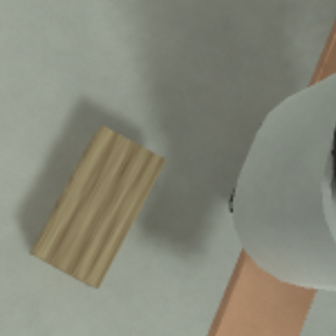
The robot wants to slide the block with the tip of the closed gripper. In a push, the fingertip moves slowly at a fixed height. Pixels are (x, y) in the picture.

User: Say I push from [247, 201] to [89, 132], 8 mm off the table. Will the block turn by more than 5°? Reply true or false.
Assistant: true
